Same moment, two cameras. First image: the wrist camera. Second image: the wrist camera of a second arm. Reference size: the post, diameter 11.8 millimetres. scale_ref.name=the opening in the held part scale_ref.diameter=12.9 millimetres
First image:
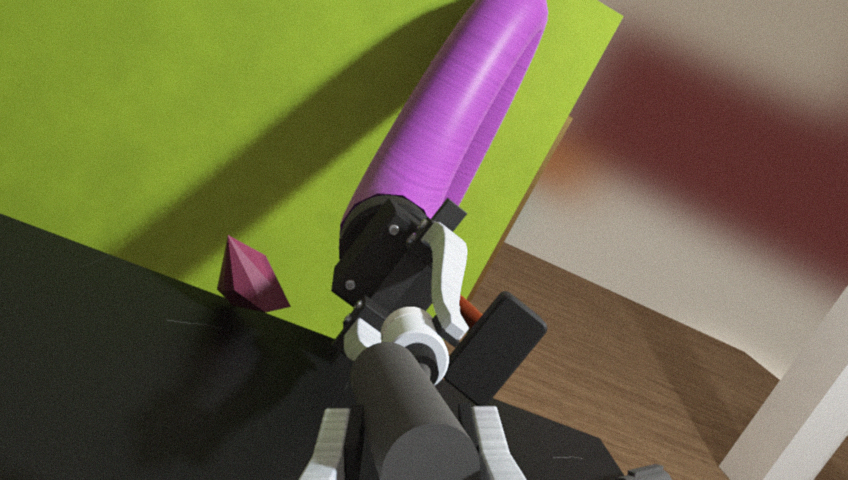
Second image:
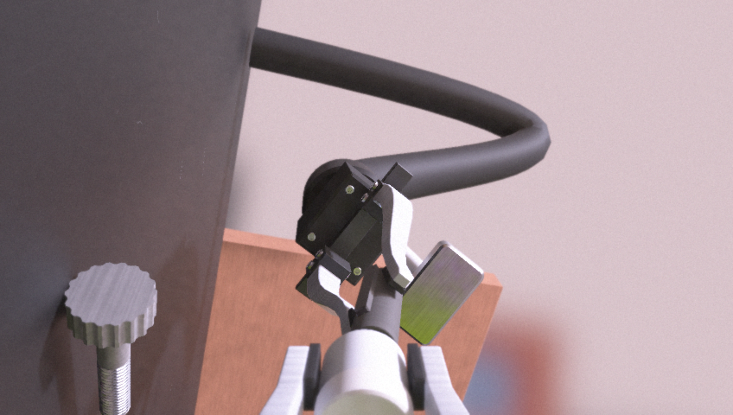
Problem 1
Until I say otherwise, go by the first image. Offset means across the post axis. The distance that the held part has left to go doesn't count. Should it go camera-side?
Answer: No.
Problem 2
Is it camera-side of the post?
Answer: Yes.
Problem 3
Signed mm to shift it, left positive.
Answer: -8.9 mm
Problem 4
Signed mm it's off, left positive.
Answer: 8.9 mm
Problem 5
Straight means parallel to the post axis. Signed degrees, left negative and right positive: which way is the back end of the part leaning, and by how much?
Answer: +6°
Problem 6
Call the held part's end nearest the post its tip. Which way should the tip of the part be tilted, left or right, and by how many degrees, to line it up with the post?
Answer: Right, 6 degrees
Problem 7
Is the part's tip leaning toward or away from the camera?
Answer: It's leaning away from the camera.
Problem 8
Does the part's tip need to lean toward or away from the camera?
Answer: It needs to lean toward the camera.
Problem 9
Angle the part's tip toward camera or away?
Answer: toward
